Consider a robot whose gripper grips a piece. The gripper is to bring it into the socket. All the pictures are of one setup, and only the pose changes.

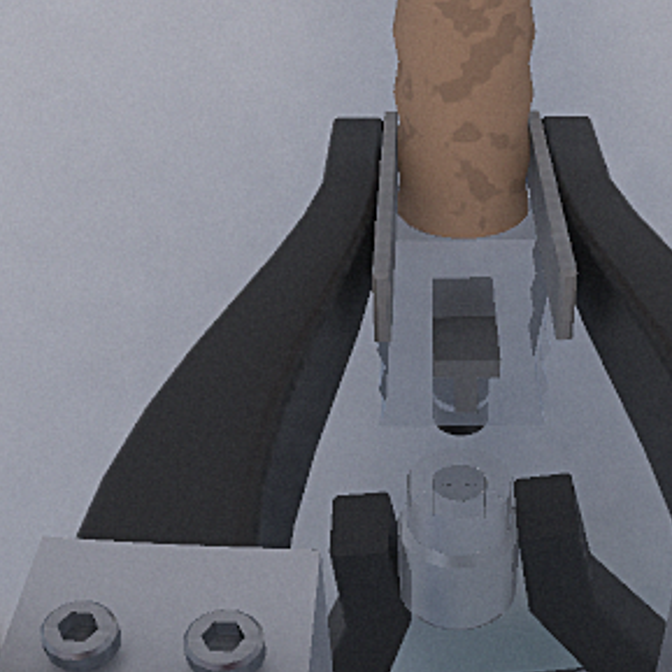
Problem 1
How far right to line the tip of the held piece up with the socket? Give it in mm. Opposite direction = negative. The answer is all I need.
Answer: 0

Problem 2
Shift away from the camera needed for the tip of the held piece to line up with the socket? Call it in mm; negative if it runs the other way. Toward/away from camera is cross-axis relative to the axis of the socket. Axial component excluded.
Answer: 0

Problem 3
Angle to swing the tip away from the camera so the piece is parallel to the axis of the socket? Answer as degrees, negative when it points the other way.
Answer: 0

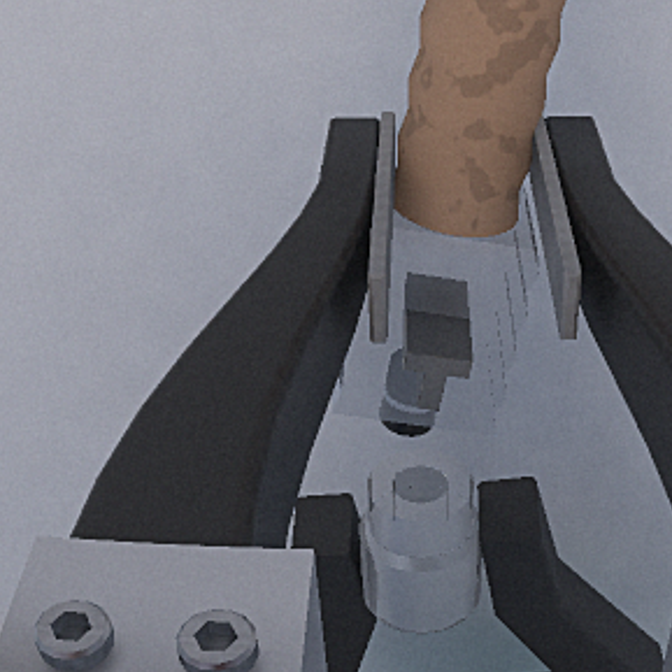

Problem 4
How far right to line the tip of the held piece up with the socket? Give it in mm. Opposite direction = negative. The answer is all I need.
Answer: 2

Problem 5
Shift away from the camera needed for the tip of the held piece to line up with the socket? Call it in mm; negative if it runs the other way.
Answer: 0

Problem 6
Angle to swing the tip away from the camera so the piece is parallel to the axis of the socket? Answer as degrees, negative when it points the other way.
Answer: 1

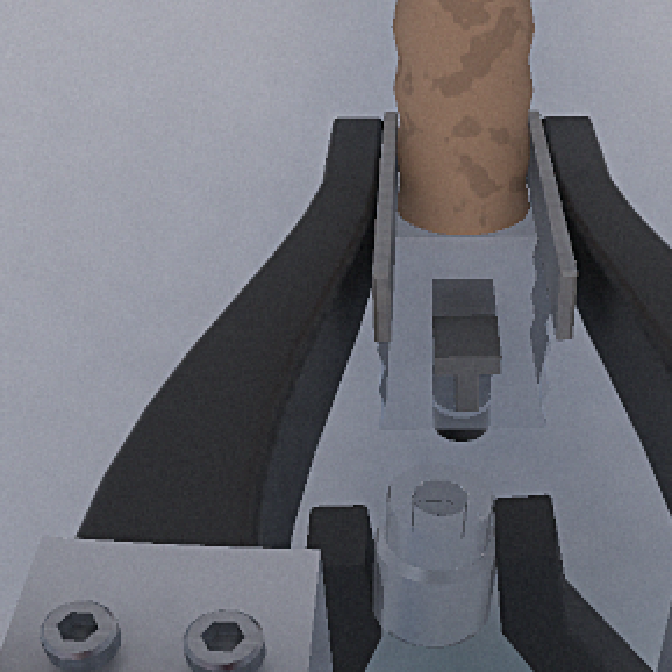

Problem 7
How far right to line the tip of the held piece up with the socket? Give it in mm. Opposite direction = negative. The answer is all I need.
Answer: -2

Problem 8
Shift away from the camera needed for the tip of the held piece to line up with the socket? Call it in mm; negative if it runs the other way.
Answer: 0

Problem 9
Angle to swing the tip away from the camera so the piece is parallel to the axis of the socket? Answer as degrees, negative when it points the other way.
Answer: 0

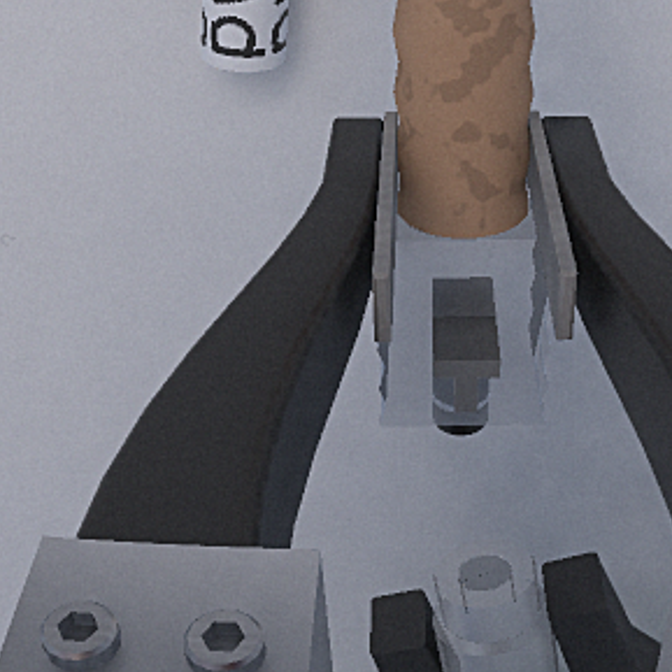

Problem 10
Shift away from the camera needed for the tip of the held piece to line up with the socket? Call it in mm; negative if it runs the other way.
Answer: -3

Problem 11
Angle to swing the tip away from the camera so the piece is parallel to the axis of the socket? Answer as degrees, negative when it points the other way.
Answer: -5

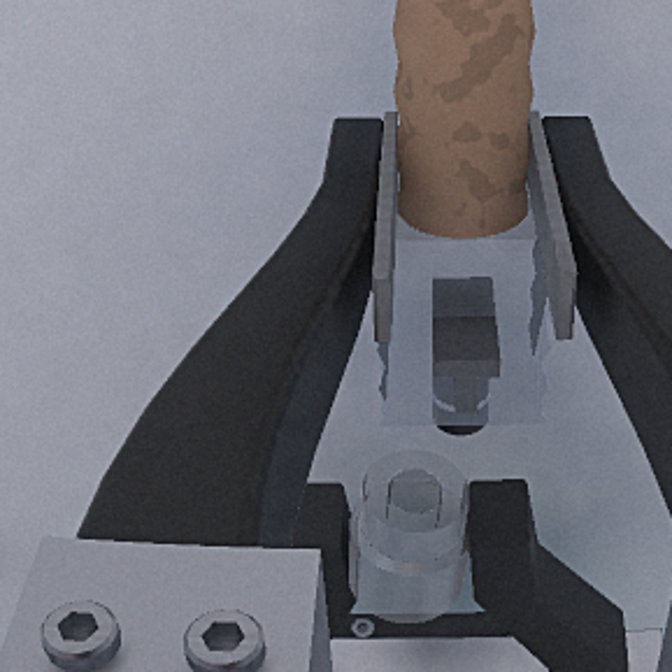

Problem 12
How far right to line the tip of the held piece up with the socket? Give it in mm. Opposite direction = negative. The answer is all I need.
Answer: -5

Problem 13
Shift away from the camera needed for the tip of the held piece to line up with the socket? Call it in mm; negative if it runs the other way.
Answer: -4

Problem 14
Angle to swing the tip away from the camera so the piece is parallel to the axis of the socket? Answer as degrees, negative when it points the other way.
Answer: 9

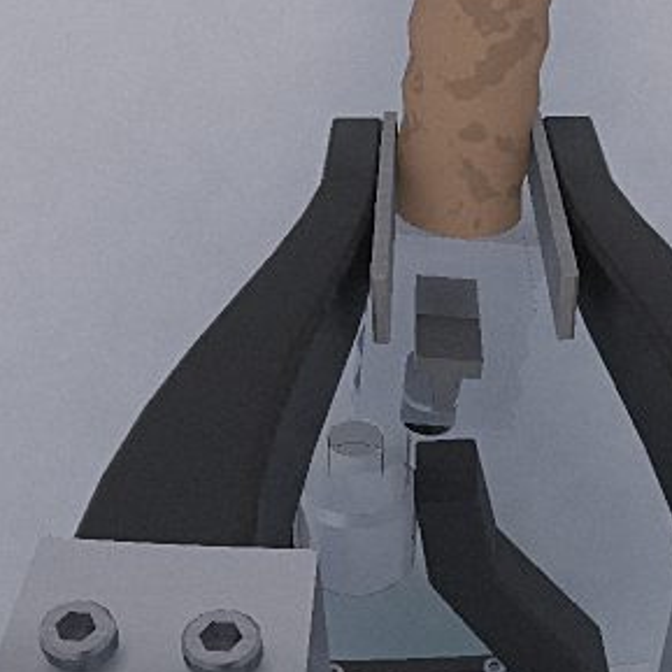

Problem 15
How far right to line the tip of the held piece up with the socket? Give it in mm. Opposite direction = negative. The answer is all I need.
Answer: -10

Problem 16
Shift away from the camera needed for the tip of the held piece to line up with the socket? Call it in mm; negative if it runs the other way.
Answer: -1

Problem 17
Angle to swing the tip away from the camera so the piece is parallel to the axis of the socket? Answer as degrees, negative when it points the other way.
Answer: 0

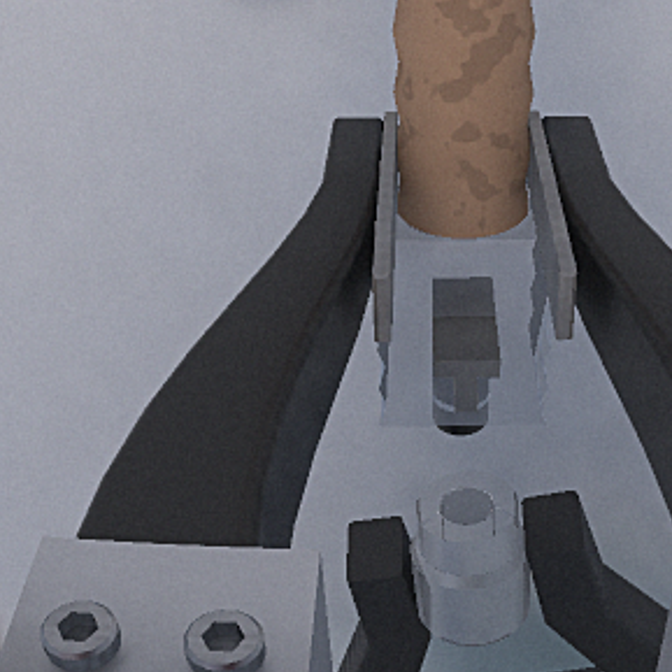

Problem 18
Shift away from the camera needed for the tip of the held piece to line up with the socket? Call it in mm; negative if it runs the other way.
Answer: 1

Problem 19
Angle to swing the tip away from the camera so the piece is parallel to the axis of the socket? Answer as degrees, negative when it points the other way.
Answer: 1

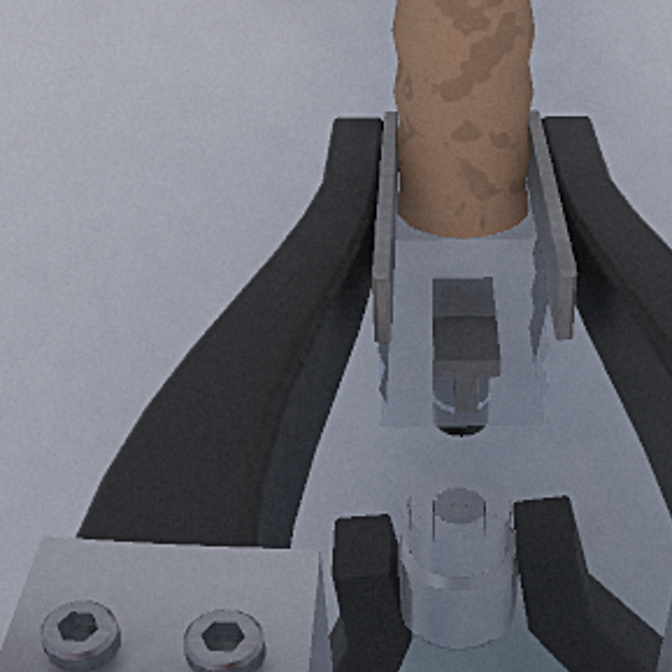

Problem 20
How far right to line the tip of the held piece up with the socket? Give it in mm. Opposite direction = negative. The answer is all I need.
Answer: 0

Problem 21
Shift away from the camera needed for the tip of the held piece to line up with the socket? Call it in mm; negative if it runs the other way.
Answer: 0

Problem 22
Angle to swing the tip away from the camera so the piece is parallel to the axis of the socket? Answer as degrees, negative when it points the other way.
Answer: 0
